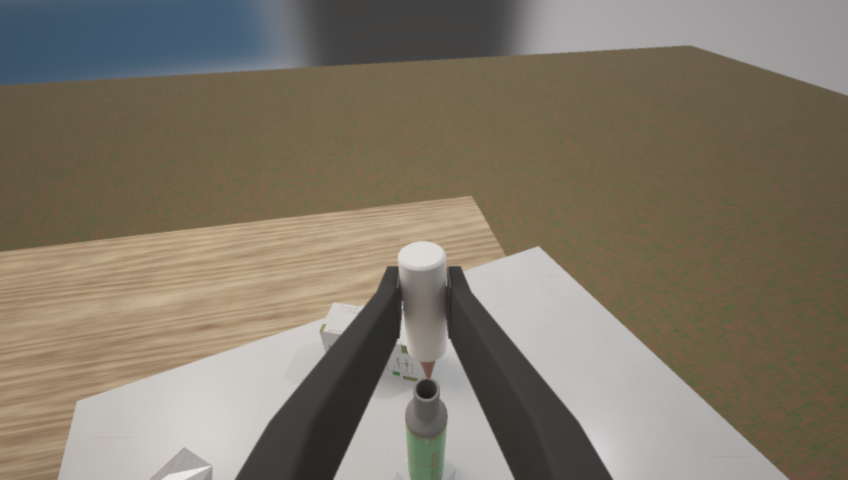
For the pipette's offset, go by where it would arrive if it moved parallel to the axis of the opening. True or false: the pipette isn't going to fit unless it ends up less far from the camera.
False
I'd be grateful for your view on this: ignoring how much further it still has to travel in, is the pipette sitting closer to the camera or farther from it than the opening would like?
closer
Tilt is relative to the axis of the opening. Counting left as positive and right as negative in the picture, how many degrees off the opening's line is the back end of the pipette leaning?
3°
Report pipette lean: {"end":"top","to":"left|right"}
{"end":"top","to":"left"}
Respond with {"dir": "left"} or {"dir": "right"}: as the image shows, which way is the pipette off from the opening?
{"dir": "right"}
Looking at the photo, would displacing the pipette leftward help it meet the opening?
Yes
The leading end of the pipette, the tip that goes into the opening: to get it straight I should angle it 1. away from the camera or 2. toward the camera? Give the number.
1
